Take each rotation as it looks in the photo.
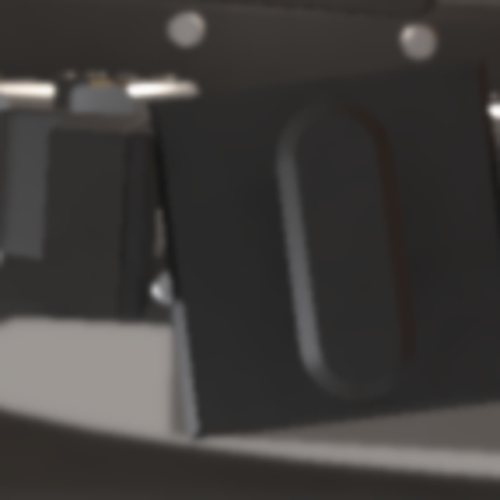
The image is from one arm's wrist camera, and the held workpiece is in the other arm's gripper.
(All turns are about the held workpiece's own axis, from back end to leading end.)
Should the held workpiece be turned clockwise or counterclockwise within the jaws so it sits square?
Clockwise
